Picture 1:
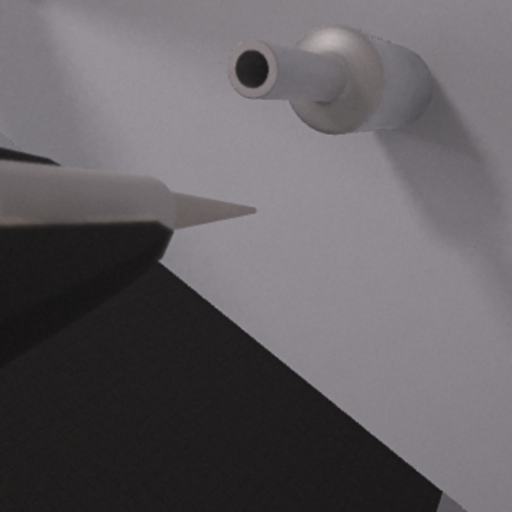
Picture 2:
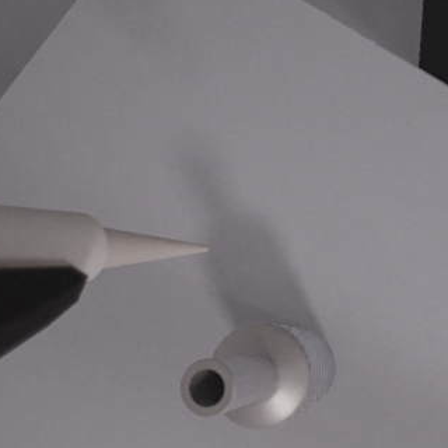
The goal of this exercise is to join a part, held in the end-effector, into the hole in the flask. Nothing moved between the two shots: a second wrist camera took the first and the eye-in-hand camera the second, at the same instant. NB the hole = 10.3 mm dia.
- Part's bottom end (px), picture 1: (253, 210)
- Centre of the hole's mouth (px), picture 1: (251, 69)
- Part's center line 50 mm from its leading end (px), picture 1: (142, 211)
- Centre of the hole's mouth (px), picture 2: (206, 388)
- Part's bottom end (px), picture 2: (205, 248)
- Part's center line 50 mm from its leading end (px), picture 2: (78, 247)
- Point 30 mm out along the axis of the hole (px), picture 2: (159, 399)
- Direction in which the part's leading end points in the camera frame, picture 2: [0.32, 0.00, 0.95]
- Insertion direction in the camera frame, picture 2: [0.19, 0.16, 0.97]
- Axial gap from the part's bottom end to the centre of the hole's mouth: 6.0 mm
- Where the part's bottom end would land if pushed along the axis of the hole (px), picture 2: (213, 251)
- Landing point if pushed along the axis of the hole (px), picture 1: (264, 206)
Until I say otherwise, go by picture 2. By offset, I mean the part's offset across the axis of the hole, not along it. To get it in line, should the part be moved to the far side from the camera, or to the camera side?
To the camera side, 4.0 mm.
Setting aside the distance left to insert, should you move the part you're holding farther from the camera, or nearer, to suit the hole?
Nearer
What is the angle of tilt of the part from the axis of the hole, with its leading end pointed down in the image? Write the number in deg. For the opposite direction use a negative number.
-10
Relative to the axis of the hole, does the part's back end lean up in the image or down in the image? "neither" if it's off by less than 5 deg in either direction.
Down
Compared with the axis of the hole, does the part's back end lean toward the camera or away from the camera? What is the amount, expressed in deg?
Away, 7 deg
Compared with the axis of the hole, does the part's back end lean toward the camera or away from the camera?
Away
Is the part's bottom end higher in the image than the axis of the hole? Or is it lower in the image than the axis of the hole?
Higher
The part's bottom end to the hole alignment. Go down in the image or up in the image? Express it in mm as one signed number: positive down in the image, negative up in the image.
37.5
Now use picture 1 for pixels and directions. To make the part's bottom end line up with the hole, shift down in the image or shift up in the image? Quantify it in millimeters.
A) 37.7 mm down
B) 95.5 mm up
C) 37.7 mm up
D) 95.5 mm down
C
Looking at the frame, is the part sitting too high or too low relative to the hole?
Too low
